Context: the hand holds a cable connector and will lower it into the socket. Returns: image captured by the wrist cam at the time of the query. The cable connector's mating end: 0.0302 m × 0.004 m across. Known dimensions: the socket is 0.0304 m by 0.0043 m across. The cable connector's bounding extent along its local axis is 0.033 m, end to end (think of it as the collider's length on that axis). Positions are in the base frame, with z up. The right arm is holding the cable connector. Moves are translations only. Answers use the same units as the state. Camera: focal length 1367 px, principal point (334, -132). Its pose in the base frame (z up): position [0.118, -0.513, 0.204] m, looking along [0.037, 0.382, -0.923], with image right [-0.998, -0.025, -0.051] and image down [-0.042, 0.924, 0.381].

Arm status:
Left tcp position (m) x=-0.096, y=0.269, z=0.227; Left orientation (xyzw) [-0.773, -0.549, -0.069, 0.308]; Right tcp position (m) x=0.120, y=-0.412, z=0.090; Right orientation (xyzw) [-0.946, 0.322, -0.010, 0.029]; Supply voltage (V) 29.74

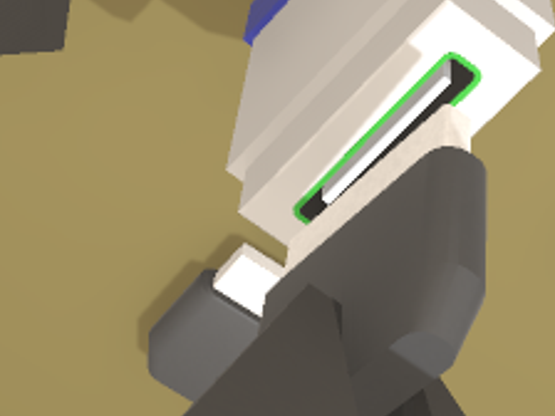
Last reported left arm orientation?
[-0.773, -0.549, -0.069, 0.308]
